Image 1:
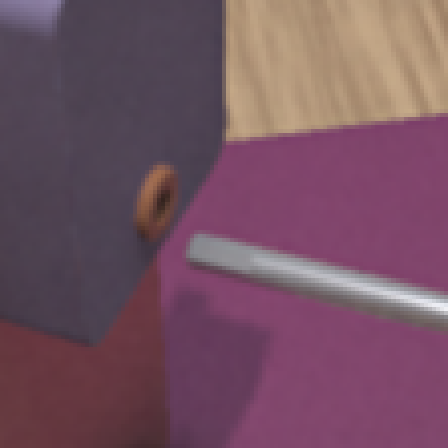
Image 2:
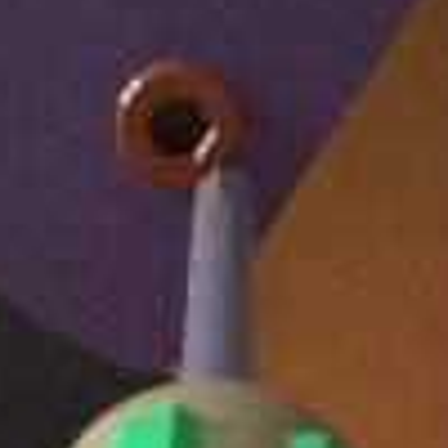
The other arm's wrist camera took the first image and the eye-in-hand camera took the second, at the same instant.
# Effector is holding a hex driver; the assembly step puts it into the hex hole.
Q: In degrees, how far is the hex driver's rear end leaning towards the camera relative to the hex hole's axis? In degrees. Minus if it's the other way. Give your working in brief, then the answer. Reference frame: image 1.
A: If it were straight, the hex driver would be seen about 72° from end-on
It's seen about 72° from end-on
Its rear end leans 72 - 72 = 0°
Final answer: 0
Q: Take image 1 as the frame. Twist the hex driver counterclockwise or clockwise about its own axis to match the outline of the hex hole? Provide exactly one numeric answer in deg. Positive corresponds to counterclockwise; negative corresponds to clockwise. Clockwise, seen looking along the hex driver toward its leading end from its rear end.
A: 18
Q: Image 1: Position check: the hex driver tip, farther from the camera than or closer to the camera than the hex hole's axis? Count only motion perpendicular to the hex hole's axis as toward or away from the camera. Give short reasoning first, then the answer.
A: Image 1: leading end at [191, 250], hex hole at [163, 205]
Image 2: leading end at [225, 194], hex hole at [179, 128]
Let g be the gap along the axis, d the offset away from image 1's camera, and s the offset downward in image 1
s ≈ 5.1 mm
In image 1 it looks 5.6 mm out along the axis: 0.94 g + 0.33 d = 5.6
In image 2 it looks 4.3 mm across the axis (right is positive): 0.96 d + 0.27 s = 4.3
Solving: g = 4.9 mm, d = 3.0 mm
Final answer: Farther
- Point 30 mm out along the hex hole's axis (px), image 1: [360, 260]
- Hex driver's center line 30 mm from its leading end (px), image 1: [389, 299]
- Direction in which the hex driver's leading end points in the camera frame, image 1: [-0.94, -0.22, 0.27]
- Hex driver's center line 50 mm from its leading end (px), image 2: [218, 380]
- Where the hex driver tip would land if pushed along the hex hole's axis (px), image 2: [226, 178]
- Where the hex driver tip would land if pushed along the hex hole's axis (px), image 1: [160, 241]
